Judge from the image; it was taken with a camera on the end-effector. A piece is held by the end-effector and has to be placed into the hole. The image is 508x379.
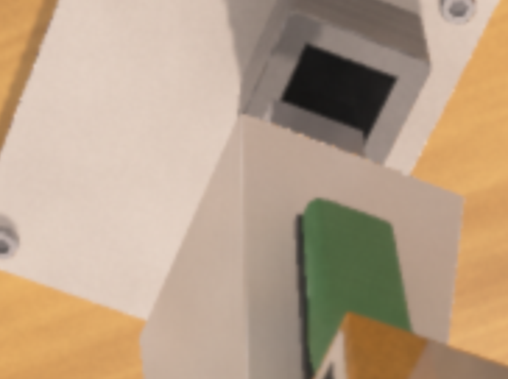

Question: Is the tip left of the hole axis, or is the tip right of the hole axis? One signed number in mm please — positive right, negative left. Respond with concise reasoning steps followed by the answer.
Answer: Tip at (299, 152), hole at (332, 101)
Gap along the axis ≈ 9.2 mm
Pushed straight in, it lands at (299, 118)
Its miss has a component of 33.3 px left
Scale that way ≈ 7.12 px/mm
Offset = 33.3 / 7.12 = 4.7 mm
=> -4.7
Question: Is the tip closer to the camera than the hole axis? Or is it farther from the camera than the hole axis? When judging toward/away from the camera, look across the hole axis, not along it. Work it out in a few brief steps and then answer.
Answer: Tip at (299, 152), hole at (332, 101)
Gap along the axis ≈ 9.2 mm
Pushed straight in, it lands at (299, 118)
Its miss has a component of 17.4 px farther from the camera
Scale that way ≈ 6.31 px/mm
Offset = 17.4 / 6.31 = 2.8 mm
=> farther
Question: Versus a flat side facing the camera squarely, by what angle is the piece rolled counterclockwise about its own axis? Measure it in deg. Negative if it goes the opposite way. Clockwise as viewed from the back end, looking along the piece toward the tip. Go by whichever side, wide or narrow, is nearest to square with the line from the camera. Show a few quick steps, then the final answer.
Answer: Across its tip, its midline runs from (256, 137) to (341, 168)
Square to the camera, that would run from (253, 152) to (345, 153)
So it's rolled about 22° clockwise
=> -22
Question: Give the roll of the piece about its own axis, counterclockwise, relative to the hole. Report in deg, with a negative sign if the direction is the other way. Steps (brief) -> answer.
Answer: Across its tip, its midline runs from (256, 137) to (341, 168)
Matched to the hole, that would run from (256, 137) to (341, 168)
So it's rolled about 0°
=> 0
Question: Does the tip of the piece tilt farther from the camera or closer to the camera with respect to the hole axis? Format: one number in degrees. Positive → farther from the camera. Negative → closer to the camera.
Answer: 1
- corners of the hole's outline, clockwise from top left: (307, 44), (395, 78), (357, 155), (271, 123)
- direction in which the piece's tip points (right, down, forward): [0.02, -0.31, 0.95]
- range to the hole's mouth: 17.9 cm
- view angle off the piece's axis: 29°
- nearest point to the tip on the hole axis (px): (333, 134)
